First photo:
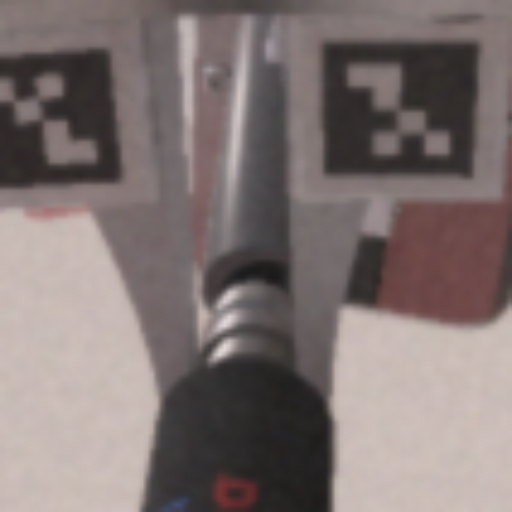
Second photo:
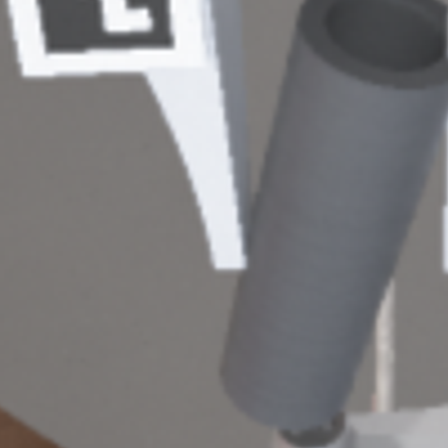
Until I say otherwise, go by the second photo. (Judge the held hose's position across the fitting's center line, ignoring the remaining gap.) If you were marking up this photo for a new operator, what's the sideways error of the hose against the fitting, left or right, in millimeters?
Left, 2 mm
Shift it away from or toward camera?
Toward
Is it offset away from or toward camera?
Away
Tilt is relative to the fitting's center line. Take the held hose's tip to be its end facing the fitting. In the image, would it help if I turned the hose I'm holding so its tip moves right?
Yes
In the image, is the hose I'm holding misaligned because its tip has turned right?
No
